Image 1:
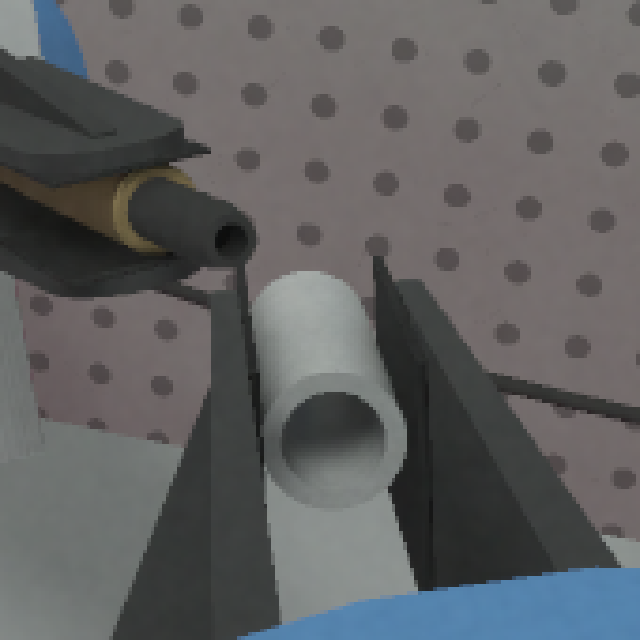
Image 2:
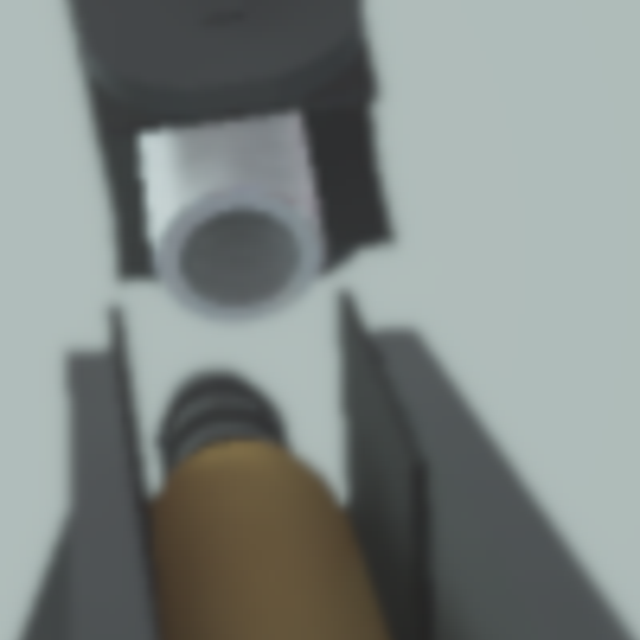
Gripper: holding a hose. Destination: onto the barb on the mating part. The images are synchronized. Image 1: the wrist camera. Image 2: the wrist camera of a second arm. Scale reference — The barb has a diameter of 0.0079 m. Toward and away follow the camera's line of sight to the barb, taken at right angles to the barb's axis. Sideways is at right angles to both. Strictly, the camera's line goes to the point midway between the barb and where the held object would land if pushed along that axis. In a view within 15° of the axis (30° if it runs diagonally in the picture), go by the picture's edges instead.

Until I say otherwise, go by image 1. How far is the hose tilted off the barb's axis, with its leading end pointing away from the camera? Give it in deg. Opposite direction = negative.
18
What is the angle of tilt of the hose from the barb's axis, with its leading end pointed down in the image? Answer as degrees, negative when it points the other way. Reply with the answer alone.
-13
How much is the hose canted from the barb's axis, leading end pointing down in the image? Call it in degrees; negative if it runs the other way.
-13
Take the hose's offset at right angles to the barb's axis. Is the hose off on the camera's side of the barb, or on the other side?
the camera's side
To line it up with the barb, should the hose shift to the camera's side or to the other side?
the other side
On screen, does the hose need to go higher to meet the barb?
Yes
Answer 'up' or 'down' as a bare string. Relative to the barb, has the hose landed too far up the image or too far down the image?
down
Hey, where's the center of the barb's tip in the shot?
[231, 241]
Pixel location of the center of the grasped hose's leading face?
[307, 328]
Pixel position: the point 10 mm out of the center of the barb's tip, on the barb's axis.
[269, 257]
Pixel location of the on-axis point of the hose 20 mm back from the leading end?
[323, 398]
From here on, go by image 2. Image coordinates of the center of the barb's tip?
[215, 415]
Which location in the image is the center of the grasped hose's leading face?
[239, 258]
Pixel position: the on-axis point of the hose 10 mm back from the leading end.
[227, 175]
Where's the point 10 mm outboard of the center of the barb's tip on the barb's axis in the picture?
[205, 369]
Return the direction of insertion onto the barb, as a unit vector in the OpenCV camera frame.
[0.00, 0.24, -0.97]
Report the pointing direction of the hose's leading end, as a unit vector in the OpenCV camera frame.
[0.02, 0.58, -0.81]
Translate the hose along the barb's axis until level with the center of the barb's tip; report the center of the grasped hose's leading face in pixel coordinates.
[270, 358]
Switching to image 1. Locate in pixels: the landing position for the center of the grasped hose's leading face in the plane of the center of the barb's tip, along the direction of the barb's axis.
[207, 279]
